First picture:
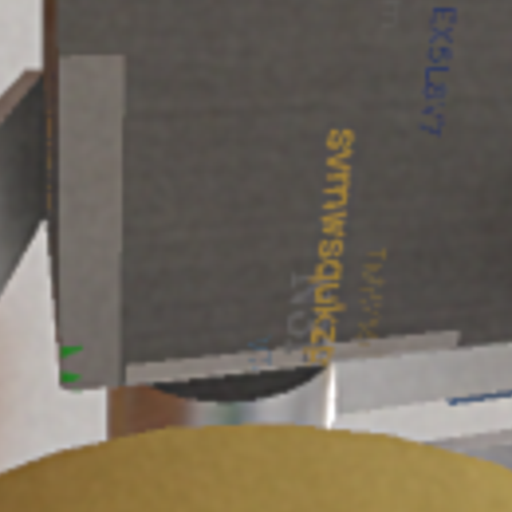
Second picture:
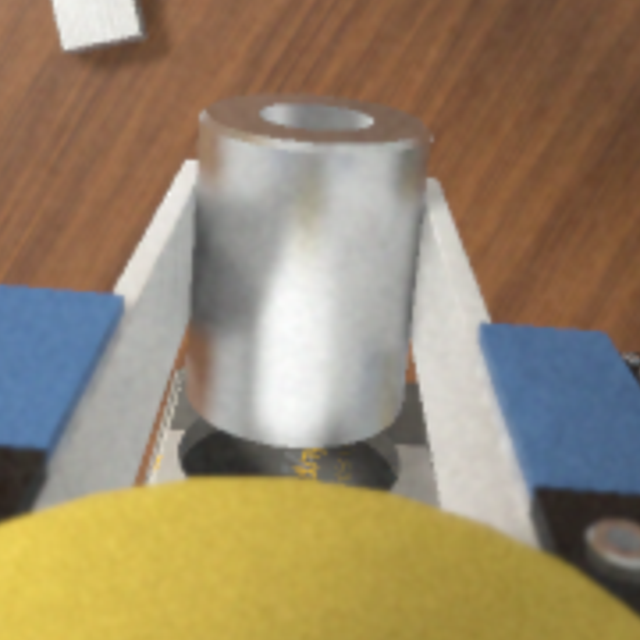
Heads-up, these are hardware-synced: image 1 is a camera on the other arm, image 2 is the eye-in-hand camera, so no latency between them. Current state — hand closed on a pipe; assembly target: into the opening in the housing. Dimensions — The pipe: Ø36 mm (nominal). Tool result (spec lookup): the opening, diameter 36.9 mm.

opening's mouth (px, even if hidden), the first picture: [245, 270]
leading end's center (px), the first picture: [224, 328]
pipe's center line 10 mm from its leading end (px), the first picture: [221, 382]
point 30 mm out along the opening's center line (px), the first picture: [236, 430]
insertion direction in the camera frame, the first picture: [0.07, -0.94, -0.33]
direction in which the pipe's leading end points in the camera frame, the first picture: [0.07, -0.94, -0.33]
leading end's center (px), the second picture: [294, 388]
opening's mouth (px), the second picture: [289, 452]
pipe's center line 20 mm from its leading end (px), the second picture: [303, 276]
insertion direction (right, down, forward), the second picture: [-0.08, 0.97, 0.24]
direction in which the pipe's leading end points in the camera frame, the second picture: [-0.08, 0.97, 0.24]
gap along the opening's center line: 10 mm
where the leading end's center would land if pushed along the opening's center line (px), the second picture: [290, 443]
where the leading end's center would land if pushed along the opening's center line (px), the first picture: [227, 271]

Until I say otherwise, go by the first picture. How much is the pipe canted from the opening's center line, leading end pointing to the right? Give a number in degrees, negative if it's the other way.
0

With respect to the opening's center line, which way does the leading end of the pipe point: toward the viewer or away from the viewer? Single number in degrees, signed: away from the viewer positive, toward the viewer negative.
0

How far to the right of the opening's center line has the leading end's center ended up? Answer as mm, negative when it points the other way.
-3

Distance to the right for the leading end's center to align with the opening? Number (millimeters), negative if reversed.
+3

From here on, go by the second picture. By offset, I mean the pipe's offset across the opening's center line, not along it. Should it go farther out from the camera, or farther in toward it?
Farther in toward the camera, 3 mm.
